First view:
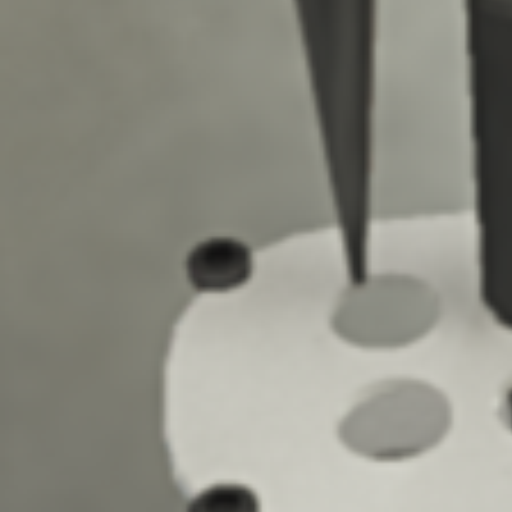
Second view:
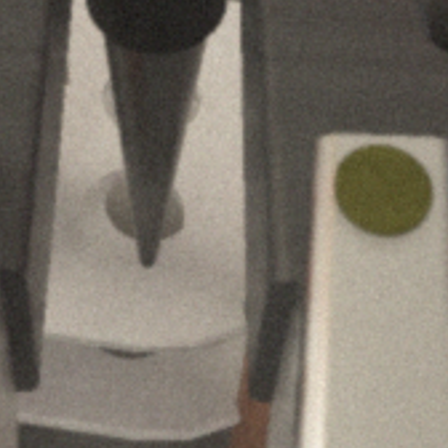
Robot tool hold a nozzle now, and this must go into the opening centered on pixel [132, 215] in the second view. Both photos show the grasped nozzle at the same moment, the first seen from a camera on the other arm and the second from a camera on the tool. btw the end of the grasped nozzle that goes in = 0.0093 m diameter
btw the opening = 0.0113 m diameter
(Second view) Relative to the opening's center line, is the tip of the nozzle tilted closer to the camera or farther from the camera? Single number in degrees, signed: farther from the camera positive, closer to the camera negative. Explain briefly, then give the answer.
If it were straight, the nozzle would be seen about 27° from end-on
It's seen about 27° from end-on
Its upper end leans 27 - 27 = 0°
=> 0
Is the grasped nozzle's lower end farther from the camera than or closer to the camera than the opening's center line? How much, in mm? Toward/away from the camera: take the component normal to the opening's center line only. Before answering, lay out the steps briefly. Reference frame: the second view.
The second view: tip at (147, 259), opening at (132, 215)
The first view: tip at (358, 279), opening at (385, 311)
Let g be the gap along the axis, d the offset away from the second view's camera, and s the offset to the right in the second view
s ≈ 1.7 mm
In the second view it looks -4.5 mm out along the axis: 0.48 g + 0.88 d - 0.01 s = -4.5
In the first view it looks 3.4 mm out along the axis: 0.75 g - 0.66 d - 0.09 s = 3.4
Solving: g = 0.2 mm, d = -5.2 mm
=> 5.2 mm closer
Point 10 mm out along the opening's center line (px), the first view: (379, 233)
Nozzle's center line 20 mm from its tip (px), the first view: (345, 121)
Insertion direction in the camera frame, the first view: [-0.01, 0.86, 0.51]
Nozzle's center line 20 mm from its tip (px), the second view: (151, 158)
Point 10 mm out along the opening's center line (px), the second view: (133, 166)
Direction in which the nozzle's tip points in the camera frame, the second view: [0.00, 0.68, 0.74]
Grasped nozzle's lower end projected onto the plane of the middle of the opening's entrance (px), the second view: (147, 260)
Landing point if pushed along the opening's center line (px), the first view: (358, 280)
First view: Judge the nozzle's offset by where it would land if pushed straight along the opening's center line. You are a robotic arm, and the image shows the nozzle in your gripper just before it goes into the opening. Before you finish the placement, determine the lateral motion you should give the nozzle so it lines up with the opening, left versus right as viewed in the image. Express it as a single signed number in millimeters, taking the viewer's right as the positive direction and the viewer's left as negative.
+2.4 mm
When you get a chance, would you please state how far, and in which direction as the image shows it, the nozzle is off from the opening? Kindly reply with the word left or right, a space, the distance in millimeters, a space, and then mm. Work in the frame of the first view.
left 2.4 mm
